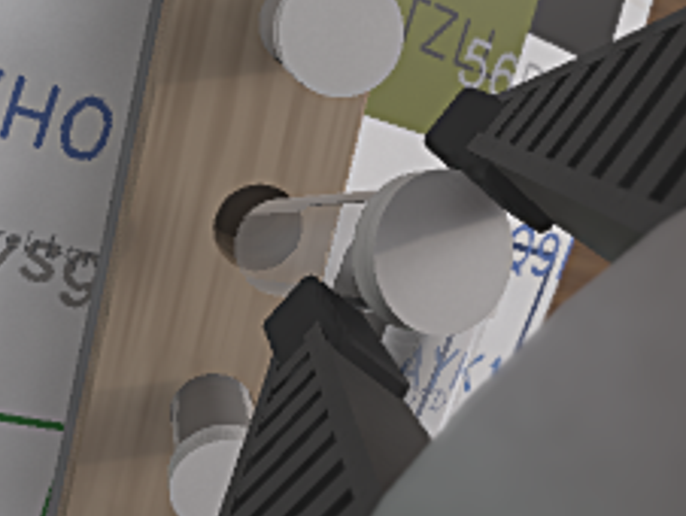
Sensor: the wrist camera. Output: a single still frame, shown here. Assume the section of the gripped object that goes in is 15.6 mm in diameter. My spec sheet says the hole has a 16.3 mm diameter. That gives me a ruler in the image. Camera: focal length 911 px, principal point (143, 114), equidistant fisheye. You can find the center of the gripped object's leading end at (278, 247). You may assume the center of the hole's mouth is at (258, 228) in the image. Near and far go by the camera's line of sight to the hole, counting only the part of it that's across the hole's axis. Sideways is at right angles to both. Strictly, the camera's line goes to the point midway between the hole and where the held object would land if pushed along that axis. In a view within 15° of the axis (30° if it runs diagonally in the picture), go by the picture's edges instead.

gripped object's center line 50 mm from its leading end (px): (443, 252)
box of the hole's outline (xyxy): [213, 184, 302, 270]
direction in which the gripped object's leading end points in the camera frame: [-0.23, 0.12, 0.96]
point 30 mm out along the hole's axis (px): (285, 281)
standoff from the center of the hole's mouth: 16.7 mm
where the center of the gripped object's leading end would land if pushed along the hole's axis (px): (263, 220)
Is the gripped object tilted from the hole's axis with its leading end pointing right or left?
left
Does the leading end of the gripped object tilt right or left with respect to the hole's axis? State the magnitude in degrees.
left, 18 degrees
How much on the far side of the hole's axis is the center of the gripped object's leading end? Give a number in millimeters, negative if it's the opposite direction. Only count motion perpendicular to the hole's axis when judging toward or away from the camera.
-0.7
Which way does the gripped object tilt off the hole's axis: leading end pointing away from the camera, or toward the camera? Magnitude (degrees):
away, 7 degrees
